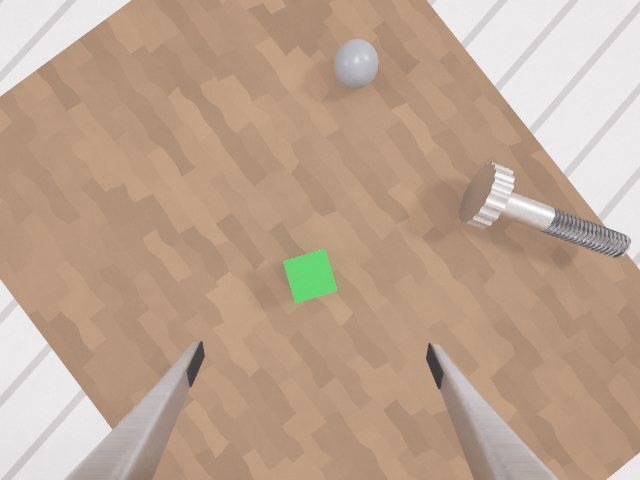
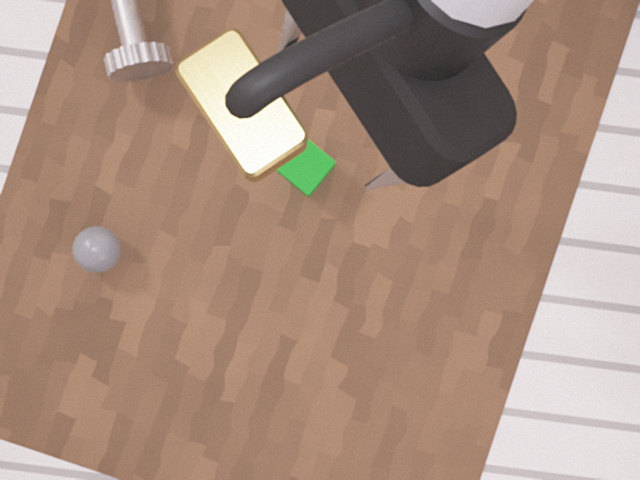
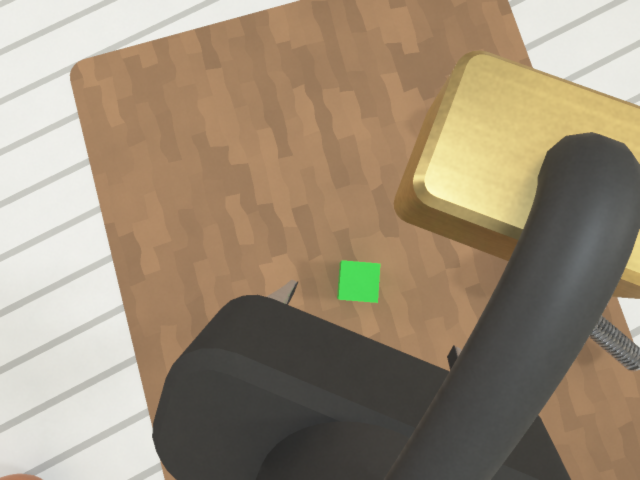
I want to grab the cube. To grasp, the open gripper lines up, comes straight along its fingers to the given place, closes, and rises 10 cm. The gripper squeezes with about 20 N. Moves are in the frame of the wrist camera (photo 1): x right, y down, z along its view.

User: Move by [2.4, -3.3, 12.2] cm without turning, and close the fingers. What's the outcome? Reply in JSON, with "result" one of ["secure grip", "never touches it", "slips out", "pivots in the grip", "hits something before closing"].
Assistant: {"result": "hits something before closing"}

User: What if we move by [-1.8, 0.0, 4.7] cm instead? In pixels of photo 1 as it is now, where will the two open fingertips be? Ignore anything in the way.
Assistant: [200, 320] and [365, 321]

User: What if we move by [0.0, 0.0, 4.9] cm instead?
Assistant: [235, 319] and [398, 320]
